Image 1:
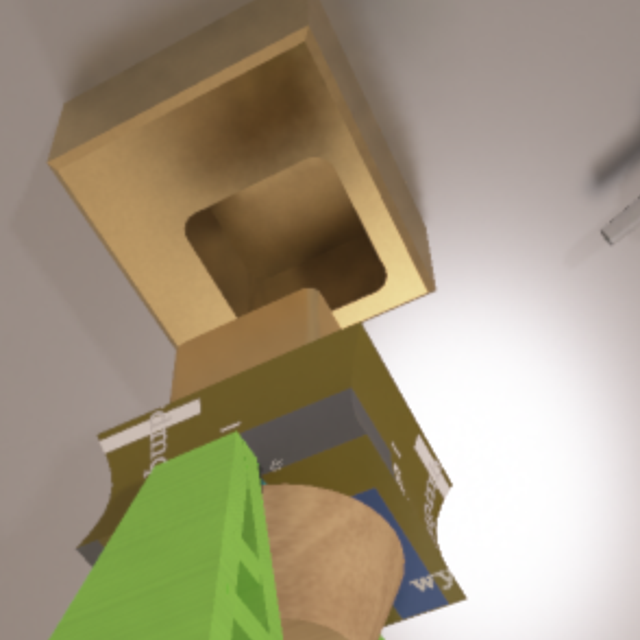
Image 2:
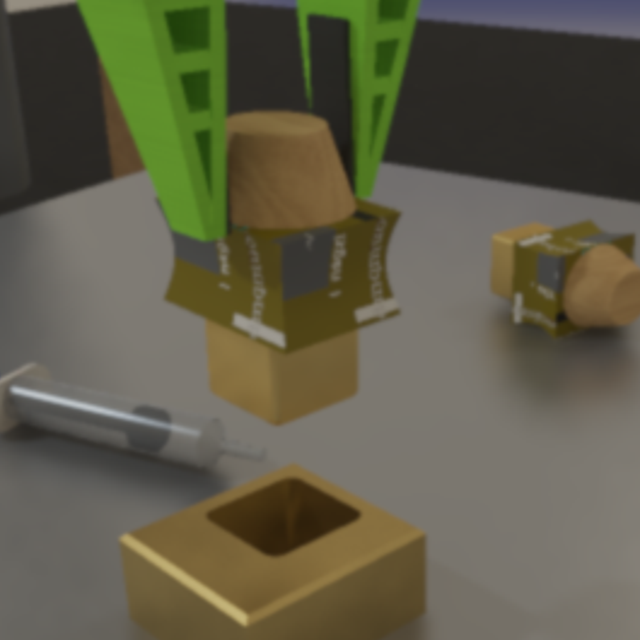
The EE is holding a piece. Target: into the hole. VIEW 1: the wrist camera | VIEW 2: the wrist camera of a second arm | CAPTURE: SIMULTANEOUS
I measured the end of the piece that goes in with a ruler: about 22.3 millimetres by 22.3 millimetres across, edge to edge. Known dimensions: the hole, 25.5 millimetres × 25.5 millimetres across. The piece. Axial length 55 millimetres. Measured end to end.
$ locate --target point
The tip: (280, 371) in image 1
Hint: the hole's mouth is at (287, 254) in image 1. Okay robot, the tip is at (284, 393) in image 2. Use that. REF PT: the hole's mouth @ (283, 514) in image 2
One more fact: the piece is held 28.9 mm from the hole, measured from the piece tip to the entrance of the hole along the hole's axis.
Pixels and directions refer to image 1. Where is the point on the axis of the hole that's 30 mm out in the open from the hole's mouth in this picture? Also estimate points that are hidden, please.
(288, 367)

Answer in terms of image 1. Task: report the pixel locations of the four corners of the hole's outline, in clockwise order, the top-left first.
(176, 222), (325, 149), (393, 284), (254, 345)

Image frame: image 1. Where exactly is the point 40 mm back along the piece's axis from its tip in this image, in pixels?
(275, 578)

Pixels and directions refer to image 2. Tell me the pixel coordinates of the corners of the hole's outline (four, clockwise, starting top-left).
(199, 514), (292, 474), (368, 515), (273, 560)

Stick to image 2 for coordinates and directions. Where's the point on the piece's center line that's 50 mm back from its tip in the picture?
(275, 148)

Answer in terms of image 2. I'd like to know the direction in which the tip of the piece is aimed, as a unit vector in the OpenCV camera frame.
[-0.02, 0.89, 0.46]

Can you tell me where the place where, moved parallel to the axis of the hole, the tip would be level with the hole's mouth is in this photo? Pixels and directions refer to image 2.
(291, 516)

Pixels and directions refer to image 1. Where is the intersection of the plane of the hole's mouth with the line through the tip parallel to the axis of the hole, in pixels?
(280, 262)

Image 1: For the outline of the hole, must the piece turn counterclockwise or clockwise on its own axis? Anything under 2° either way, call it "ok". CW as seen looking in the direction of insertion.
ok

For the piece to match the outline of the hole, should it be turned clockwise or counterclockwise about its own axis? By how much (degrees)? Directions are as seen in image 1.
clockwise, 1°

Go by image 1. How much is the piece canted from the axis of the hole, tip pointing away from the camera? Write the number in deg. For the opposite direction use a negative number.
-1

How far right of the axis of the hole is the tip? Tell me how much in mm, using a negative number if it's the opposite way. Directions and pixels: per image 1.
-1

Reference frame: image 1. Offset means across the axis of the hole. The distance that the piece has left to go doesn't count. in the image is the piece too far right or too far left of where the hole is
too far left

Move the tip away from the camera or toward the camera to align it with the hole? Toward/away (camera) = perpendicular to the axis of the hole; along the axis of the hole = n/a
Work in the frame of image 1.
toward

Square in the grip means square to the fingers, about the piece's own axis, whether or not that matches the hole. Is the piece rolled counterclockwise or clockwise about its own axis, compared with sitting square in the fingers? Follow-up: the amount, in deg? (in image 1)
0°
